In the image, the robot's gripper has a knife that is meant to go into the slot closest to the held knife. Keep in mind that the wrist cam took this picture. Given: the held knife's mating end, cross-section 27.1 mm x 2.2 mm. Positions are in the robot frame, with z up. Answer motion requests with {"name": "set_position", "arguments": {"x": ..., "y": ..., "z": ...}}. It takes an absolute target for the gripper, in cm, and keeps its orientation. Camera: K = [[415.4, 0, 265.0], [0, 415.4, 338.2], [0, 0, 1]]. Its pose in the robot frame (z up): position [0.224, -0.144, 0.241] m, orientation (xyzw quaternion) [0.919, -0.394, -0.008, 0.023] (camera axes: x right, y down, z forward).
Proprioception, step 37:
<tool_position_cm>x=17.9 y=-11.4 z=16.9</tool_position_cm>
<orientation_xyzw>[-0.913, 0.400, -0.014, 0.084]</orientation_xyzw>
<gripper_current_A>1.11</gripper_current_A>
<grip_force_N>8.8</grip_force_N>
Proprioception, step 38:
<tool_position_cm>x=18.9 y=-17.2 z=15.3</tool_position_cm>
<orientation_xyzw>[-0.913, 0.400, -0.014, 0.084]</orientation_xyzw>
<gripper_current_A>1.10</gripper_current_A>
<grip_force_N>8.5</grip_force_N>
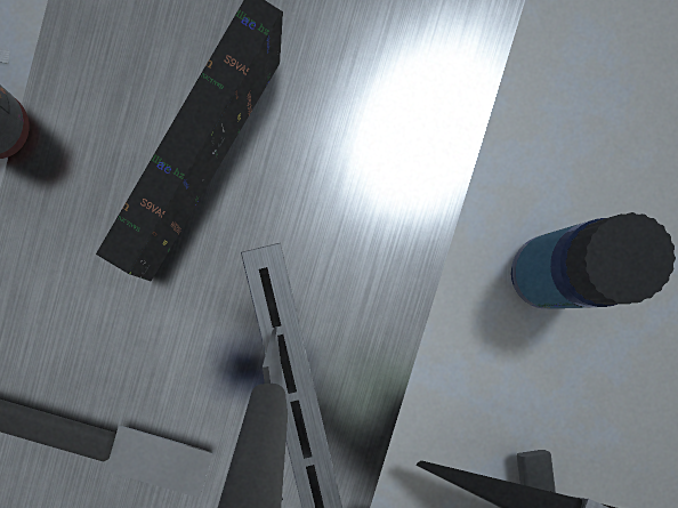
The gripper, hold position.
{"name": "set_position", "arguments": {"x": 18.9, "y": -17.2, "z": 15.3}}

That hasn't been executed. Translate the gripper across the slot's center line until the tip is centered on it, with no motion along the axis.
{"name": "set_position", "arguments": {"x": 18.8, "y": -17.8, "z": 15.3}}

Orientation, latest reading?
[-0.913, 0.400, -0.014, 0.084]
